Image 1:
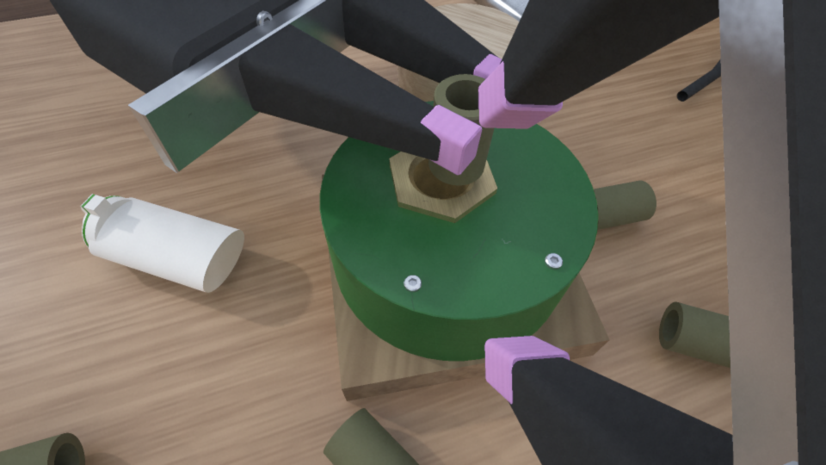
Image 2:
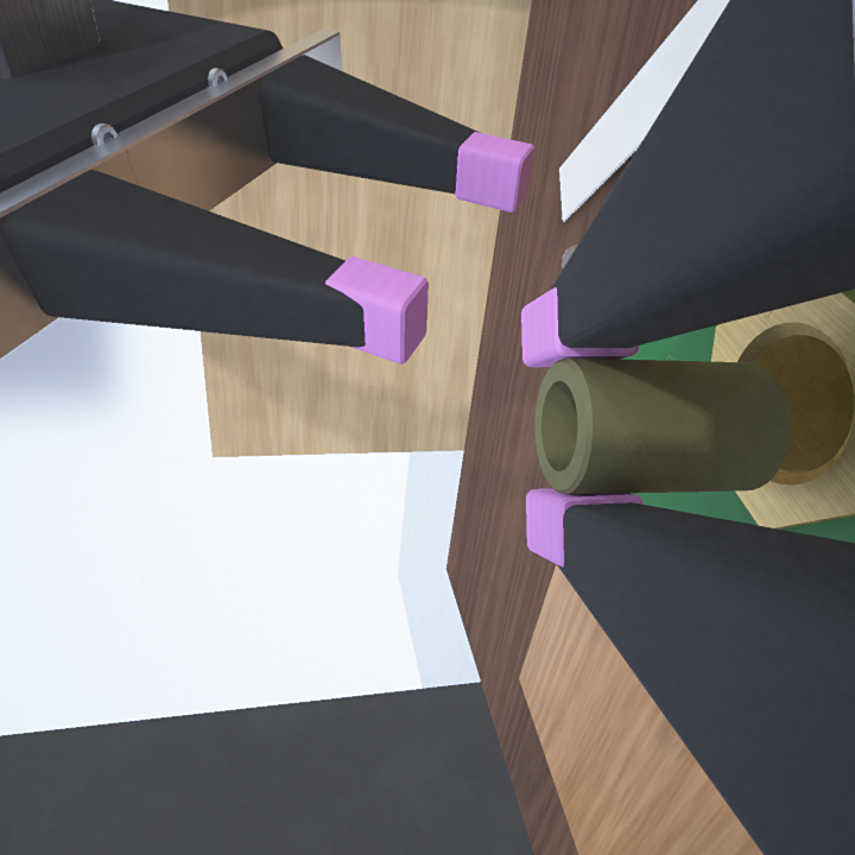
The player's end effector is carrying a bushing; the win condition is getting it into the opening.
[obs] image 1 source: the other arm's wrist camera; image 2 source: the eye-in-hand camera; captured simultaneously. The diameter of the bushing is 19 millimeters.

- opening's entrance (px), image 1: [442, 173]
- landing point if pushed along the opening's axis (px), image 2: [766, 426]
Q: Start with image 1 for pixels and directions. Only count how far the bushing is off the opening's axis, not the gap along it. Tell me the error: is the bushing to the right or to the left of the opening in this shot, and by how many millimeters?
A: To the right, 4.4 millimeters
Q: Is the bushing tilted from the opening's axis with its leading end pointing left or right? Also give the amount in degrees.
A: left, 1 degree
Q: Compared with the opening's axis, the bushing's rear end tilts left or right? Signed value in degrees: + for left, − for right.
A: -1
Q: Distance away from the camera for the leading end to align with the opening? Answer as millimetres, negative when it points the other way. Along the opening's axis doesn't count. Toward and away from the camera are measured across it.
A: -1.3
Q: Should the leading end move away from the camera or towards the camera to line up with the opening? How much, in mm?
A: towards, 1.3 mm
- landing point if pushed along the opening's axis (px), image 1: [455, 171]
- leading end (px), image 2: [741, 426]
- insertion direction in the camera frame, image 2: [0.98, -0.02, 0.22]
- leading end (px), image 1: [456, 163]
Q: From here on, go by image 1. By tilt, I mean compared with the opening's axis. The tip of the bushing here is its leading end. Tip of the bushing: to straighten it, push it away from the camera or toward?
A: Toward
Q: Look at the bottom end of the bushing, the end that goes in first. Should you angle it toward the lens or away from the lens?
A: toward
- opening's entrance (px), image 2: [783, 404]
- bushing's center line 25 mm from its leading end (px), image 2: [584, 426]
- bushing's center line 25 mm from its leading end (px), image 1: [466, 105]
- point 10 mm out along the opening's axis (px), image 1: [444, 152]
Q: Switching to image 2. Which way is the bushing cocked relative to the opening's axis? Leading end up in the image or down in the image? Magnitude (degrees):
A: down, 1 degree
